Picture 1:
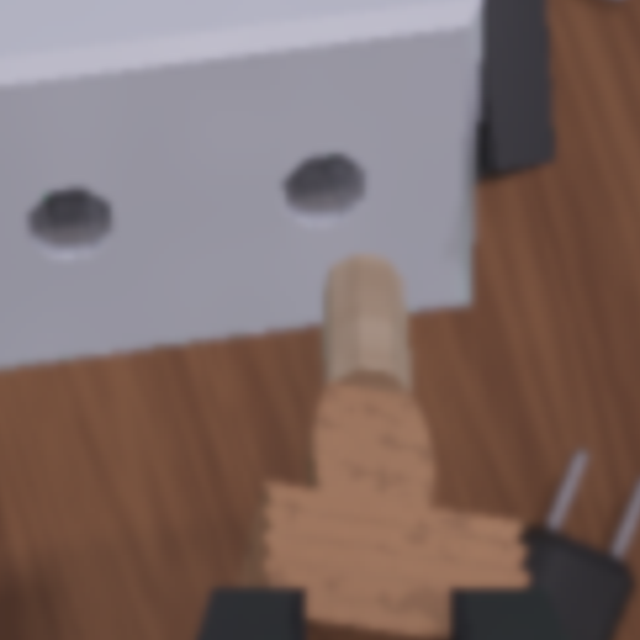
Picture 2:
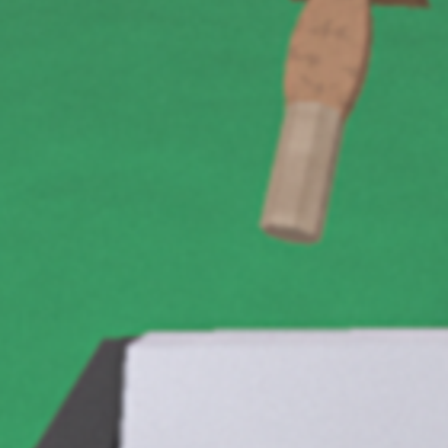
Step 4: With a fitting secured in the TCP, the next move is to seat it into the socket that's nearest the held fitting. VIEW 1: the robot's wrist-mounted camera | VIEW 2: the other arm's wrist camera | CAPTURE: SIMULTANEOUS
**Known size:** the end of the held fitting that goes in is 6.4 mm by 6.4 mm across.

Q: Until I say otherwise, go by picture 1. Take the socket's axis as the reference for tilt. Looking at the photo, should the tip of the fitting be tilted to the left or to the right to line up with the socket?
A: To the left.

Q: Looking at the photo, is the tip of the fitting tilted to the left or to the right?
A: To the right.

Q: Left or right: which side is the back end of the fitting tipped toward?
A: Left
